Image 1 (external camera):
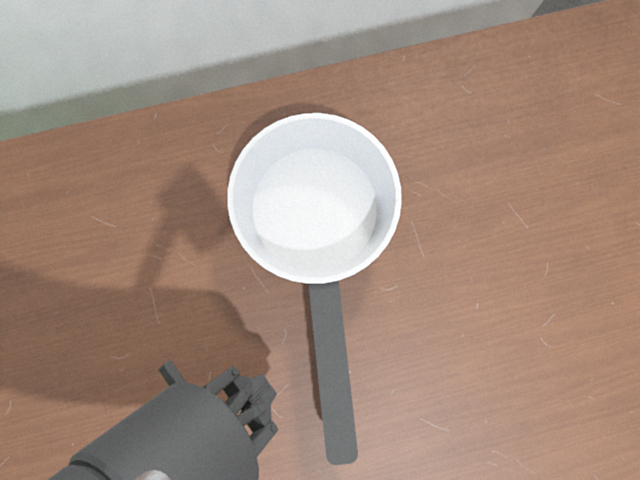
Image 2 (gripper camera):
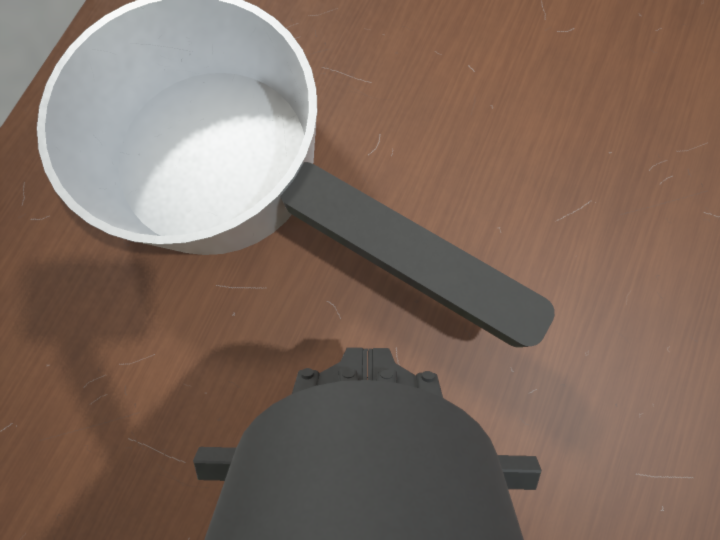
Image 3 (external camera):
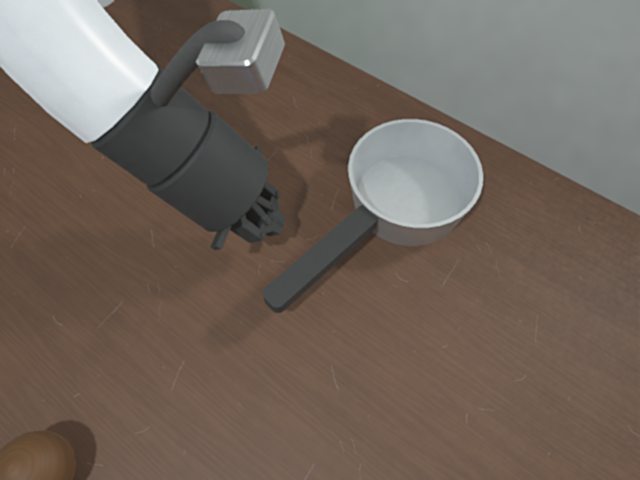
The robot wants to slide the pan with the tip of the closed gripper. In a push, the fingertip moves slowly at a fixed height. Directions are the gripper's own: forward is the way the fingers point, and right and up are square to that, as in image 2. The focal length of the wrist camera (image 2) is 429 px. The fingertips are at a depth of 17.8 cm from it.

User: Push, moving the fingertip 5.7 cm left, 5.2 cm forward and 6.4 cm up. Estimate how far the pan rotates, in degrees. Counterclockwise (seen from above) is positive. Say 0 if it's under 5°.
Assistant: 0
